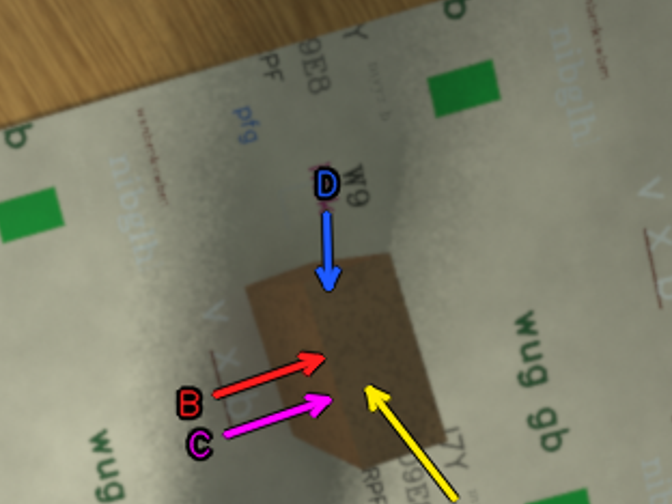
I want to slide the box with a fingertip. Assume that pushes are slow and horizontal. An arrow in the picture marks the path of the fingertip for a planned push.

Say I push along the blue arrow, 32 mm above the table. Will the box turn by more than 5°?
No
